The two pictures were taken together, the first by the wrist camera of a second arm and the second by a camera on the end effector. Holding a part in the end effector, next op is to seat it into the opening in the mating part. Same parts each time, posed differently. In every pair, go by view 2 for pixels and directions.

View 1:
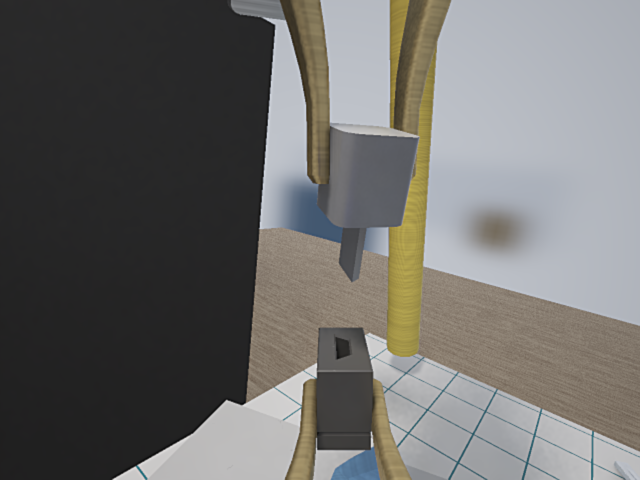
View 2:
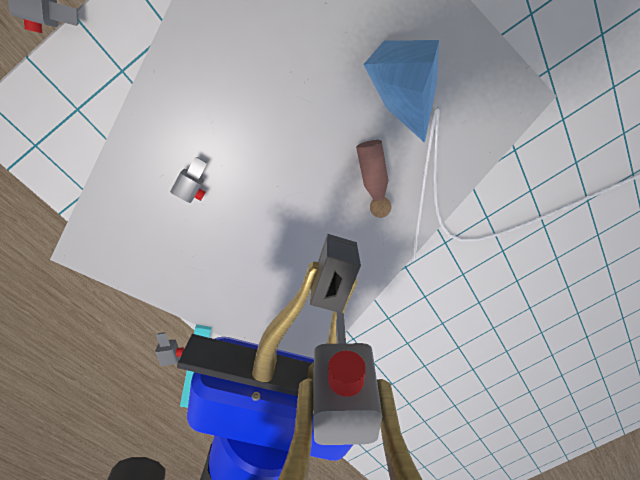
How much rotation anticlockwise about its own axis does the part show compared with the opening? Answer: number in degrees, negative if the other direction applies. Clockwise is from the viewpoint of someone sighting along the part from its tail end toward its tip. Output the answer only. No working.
18
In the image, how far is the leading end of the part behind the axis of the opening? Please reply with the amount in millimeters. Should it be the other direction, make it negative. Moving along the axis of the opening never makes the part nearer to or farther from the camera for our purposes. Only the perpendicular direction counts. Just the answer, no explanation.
1
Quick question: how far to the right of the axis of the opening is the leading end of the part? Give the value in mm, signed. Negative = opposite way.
2
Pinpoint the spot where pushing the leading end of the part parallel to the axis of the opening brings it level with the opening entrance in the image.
(338, 287)

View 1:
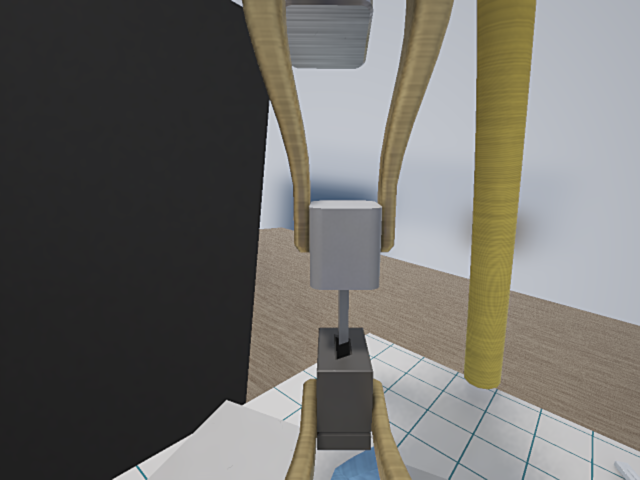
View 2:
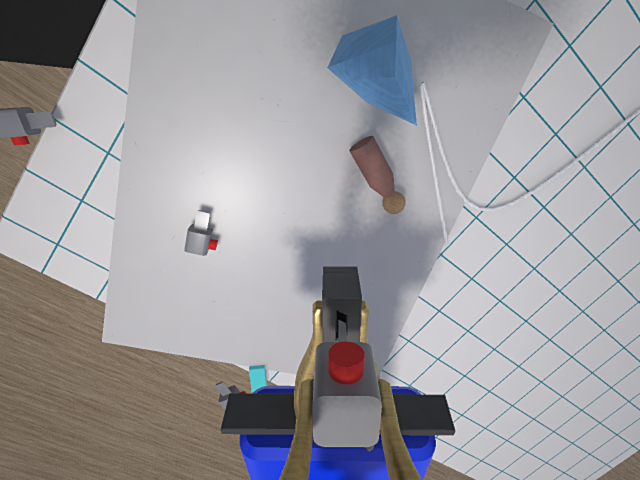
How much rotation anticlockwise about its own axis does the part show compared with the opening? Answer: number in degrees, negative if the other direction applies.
0
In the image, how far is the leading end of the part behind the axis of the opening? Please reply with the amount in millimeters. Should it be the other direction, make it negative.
0
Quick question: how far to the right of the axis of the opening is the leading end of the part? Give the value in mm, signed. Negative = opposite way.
0
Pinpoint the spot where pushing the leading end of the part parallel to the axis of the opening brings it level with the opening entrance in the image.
(341, 325)

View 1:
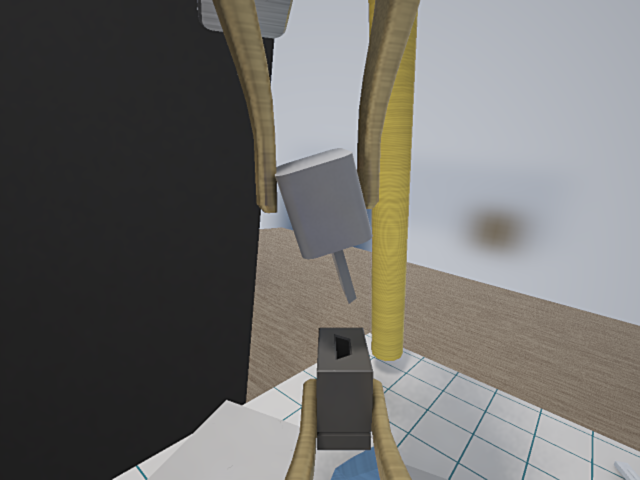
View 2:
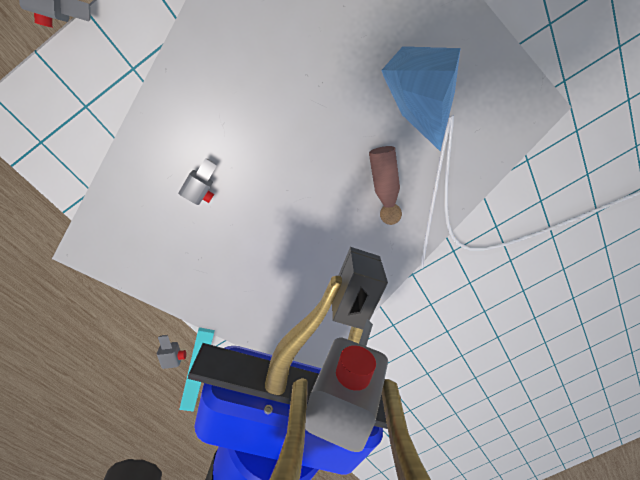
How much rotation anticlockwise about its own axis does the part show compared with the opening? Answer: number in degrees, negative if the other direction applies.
8
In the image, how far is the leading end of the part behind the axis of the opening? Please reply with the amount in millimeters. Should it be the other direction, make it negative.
1
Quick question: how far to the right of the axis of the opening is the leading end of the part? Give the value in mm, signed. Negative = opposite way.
1
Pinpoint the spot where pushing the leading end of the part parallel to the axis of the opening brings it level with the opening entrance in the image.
(363, 304)

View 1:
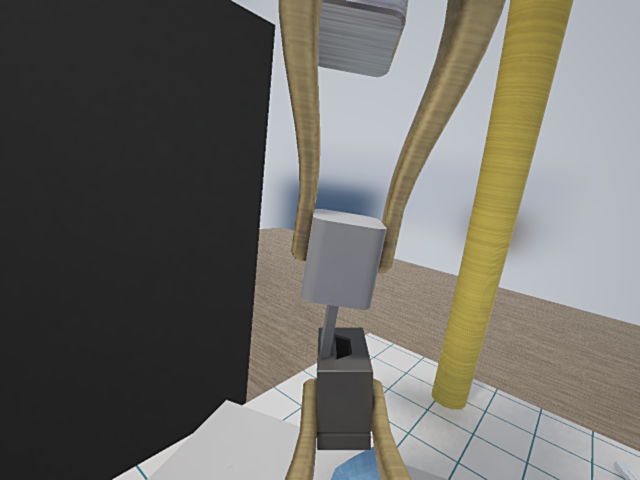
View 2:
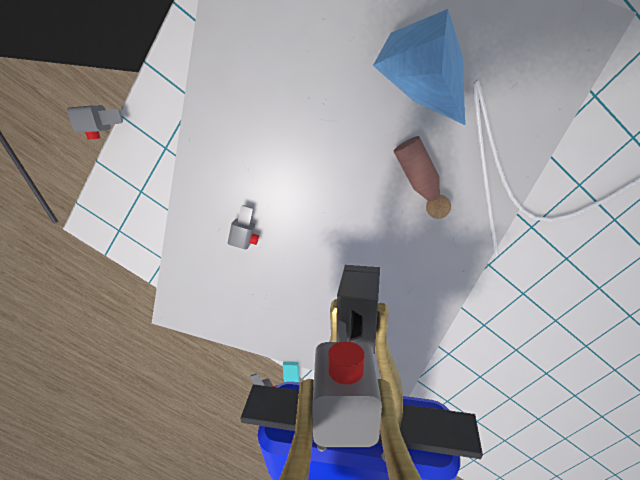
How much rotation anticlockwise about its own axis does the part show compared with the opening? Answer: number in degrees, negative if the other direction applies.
0
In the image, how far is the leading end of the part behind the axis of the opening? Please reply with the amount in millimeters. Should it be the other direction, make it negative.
3
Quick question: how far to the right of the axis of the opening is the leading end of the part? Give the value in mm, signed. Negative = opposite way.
-5
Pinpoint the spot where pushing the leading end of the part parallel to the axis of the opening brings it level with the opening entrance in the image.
(342, 330)

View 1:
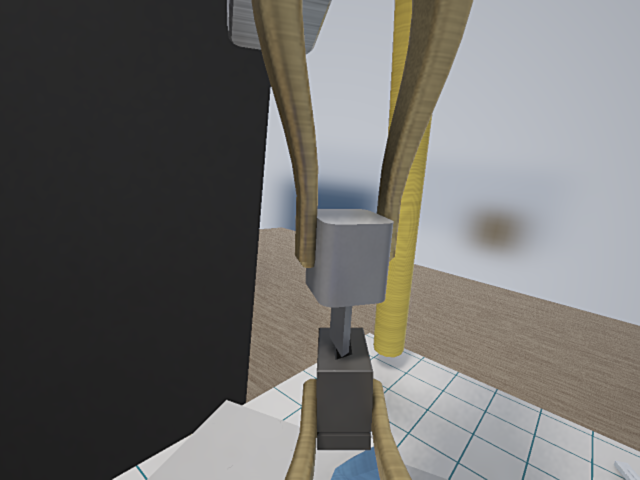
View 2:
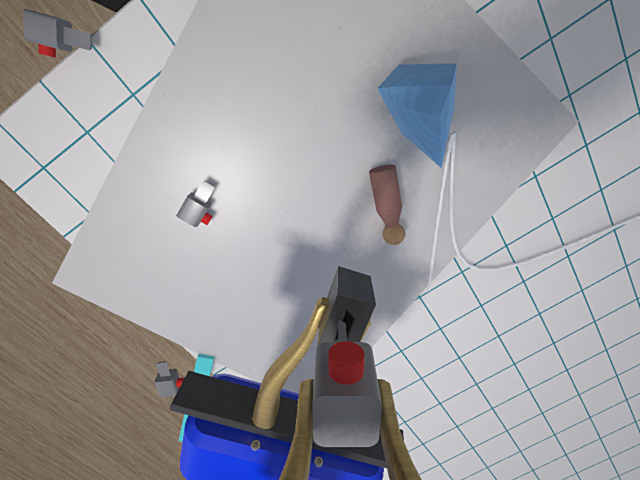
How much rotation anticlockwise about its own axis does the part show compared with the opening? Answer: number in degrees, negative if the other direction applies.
18
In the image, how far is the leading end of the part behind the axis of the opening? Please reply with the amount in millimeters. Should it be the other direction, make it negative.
1
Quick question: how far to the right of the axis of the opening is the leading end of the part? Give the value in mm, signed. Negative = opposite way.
-2
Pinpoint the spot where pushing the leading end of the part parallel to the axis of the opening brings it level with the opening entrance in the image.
(341, 329)

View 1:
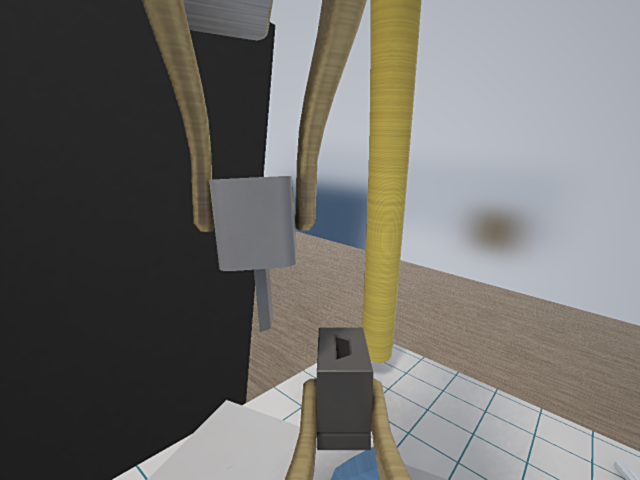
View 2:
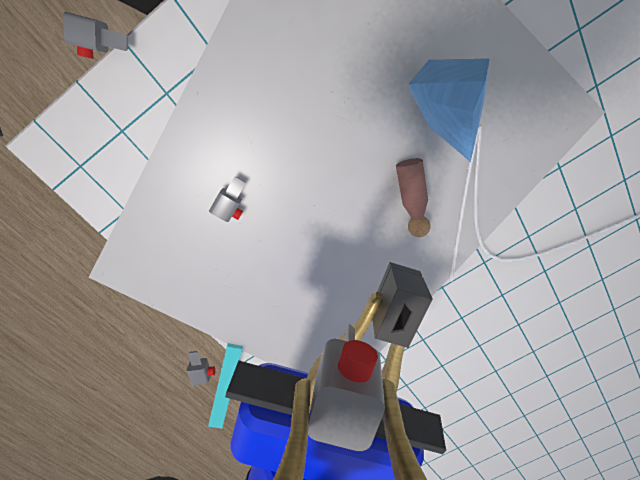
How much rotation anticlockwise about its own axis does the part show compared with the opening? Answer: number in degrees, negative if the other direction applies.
4
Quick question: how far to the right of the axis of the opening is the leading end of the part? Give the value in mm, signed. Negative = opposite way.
-22
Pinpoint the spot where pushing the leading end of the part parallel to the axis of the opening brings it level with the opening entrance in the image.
(348, 319)
